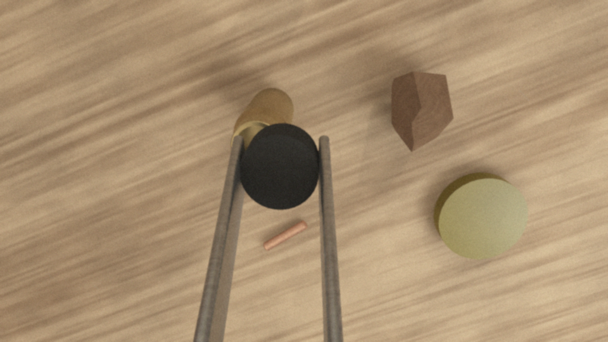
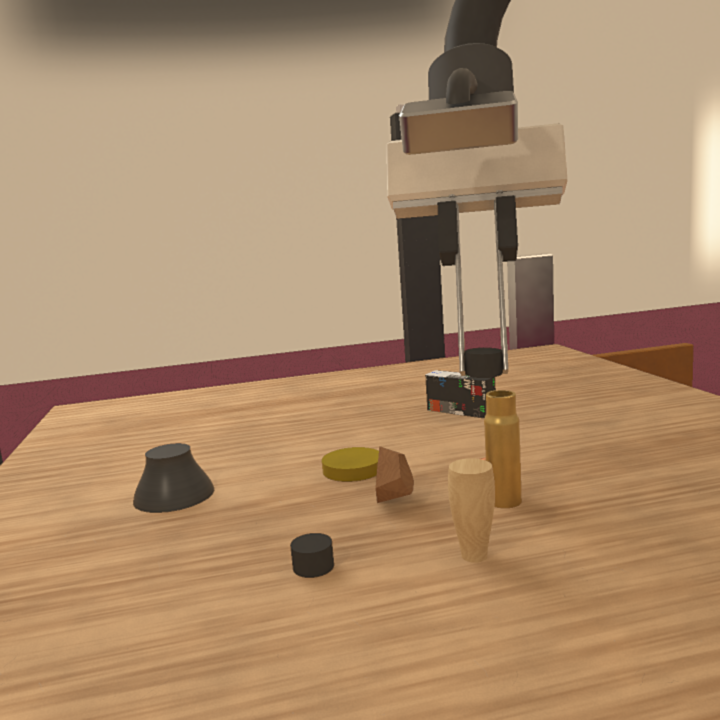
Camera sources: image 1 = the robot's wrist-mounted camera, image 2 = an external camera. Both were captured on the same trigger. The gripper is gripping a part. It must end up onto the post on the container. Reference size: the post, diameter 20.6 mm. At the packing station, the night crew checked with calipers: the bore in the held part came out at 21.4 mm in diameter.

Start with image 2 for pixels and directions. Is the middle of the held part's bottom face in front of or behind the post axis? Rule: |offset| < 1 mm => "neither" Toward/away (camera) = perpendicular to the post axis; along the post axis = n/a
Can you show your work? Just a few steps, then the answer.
Image 2: leading end at (483, 374), post at (500, 393)
Image 1: leading end at (283, 158), post at (256, 146)
Let g be the gap along the axis, d the offset away from image 2's camera, and s the offset to the right in image 2
s ≈ -11.3 mm
In image 2 it looks 14.1 mm out along the axis: 0.96 g + 0.26 d = 14.1
In image 1 it looks -0.1 mm out along the axis: 0.28 g + 0.88 d + 0.38 s = -0.1
Solving: g = 14.7 mm, d = 0.1 mm
So: neither
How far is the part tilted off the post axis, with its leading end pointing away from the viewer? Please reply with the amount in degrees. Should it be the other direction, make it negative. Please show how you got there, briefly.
If it were straight, the part would be seen about 76° from end-on
It's seen about 77° from end-on
Its rear end leans 77 - 76 = 1° away from the viewer, so its leading end points toward the viewer
So: -1
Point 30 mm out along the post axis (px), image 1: (246, 170)
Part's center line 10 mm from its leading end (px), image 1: (280, 166)
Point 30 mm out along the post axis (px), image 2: (499, 352)
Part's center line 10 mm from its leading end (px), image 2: (483, 360)
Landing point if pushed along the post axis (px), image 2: (484, 394)
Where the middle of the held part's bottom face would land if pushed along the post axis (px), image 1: (285, 147)
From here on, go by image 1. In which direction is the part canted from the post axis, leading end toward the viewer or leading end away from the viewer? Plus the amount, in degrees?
2° toward
